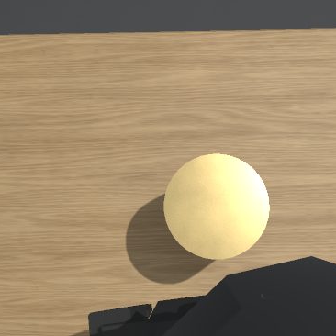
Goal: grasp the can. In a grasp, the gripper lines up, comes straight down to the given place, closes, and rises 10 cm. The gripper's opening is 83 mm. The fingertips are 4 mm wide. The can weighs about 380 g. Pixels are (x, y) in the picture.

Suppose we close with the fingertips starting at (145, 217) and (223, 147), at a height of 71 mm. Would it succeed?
No
